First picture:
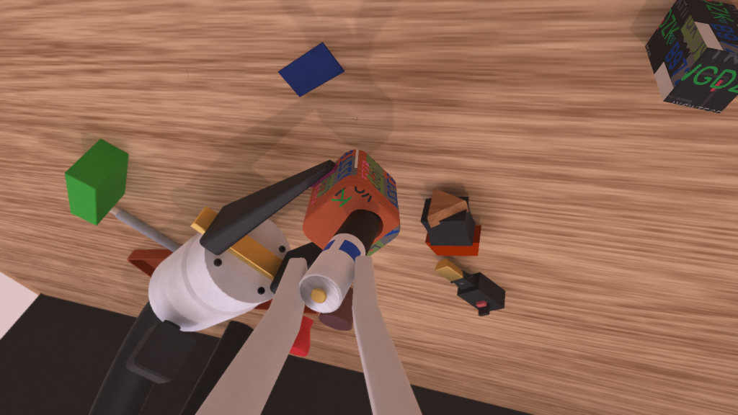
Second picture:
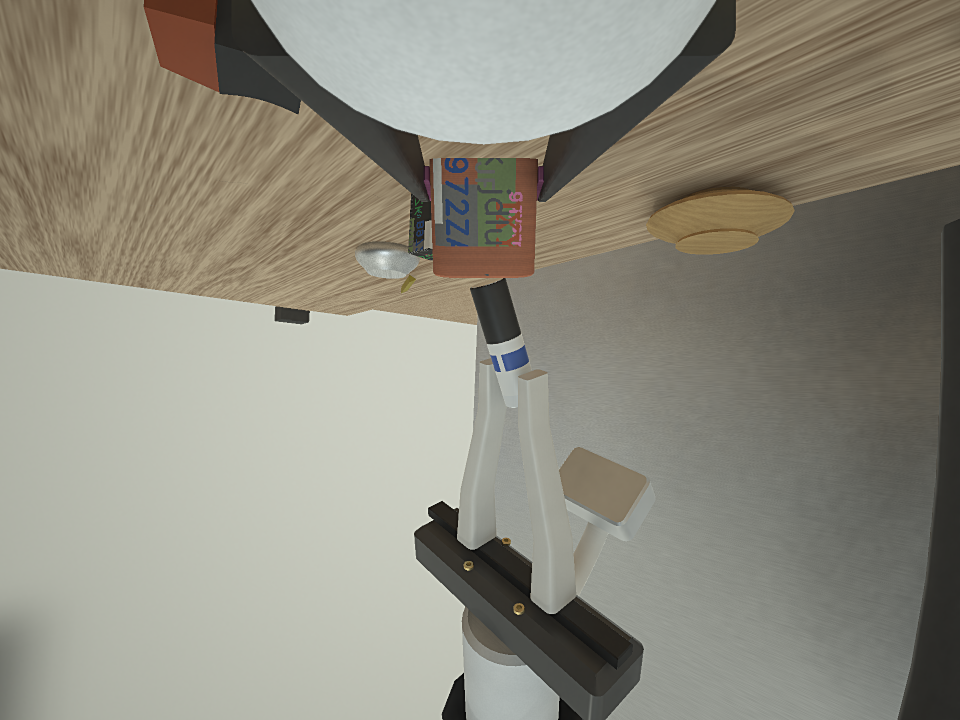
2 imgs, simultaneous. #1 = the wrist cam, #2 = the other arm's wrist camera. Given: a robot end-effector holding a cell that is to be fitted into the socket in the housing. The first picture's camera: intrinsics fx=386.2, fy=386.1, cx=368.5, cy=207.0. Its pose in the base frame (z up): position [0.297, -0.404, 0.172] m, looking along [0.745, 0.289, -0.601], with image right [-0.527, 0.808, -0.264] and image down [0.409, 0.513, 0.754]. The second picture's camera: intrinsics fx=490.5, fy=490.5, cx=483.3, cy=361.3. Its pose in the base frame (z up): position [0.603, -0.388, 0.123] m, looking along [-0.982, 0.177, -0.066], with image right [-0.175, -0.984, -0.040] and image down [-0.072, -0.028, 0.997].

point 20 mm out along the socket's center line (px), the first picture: (363, 255)

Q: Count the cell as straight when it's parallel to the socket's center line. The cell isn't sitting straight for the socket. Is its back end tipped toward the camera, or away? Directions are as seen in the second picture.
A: Toward

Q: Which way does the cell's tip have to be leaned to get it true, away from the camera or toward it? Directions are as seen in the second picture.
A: Toward
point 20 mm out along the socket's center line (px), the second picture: (477, 320)

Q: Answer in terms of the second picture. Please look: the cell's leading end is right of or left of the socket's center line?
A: right

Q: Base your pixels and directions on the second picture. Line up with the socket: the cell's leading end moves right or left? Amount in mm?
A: left, 4.0 mm
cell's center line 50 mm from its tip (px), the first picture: (319, 294)
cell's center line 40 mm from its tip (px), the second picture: (515, 378)
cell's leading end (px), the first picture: (363, 224)
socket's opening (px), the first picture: (364, 226)
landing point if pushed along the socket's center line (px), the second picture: (487, 266)
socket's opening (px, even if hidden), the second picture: (476, 267)
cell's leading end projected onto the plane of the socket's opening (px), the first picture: (363, 216)

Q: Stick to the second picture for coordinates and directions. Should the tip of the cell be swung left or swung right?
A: It should be swung right.
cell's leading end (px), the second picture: (487, 282)
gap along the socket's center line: 6.1 mm

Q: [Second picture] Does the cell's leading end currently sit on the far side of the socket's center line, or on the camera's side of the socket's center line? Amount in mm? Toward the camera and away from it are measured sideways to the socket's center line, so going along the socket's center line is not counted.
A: far side, 3.4 mm

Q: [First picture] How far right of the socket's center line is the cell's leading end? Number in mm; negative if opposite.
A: -0.5
